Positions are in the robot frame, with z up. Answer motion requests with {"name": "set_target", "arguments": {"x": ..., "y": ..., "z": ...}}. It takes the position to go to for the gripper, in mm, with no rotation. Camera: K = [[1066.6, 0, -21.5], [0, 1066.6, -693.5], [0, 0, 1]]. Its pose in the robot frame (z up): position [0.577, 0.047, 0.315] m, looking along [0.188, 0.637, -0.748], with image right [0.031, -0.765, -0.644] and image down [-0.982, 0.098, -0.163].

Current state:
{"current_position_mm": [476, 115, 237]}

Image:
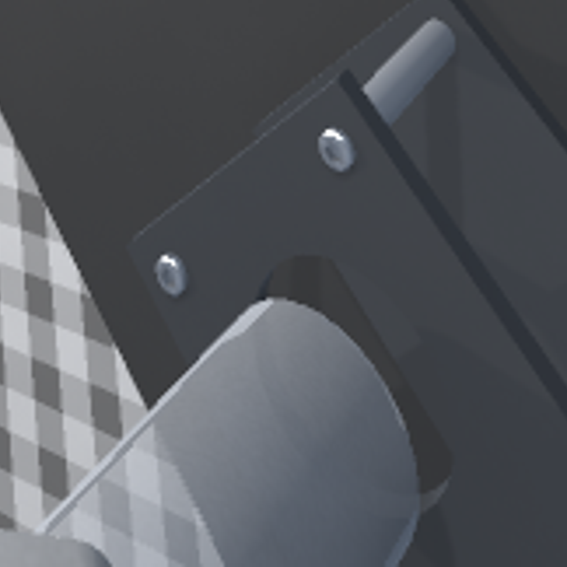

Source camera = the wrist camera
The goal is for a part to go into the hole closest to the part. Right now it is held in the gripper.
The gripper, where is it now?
[476, 115, 237]

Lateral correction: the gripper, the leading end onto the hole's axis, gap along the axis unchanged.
{"name": "set_target", "arguments": {"x": 476, "y": 115, "z": 237}}
